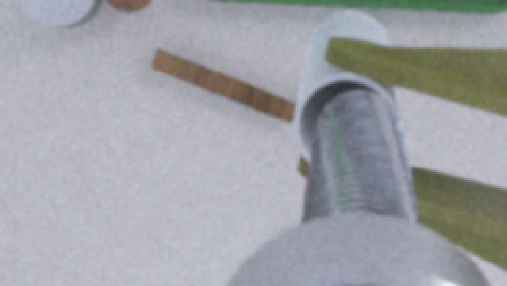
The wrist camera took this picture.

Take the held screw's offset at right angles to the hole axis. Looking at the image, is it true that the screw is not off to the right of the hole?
No
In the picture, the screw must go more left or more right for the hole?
More left
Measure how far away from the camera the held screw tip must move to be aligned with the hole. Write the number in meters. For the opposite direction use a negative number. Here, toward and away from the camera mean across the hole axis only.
0.001
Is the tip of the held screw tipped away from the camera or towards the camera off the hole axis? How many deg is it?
0.0 degrees
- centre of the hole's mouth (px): (345, 126)
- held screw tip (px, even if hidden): (359, 132)
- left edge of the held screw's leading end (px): (318, 131)
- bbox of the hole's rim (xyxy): [299, 80, 392, 170]
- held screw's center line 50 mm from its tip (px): (359, 216)
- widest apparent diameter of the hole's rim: 93 px
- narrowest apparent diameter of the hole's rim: 90 px
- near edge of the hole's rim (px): (346, 80)
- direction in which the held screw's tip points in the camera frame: [0.00, -0.41, 0.91]
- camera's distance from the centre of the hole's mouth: 22.4 cm
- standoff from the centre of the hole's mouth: 0.010 m
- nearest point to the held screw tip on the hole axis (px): (345, 138)
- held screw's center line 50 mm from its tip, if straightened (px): (359, 216)
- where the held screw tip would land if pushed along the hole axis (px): (359, 120)
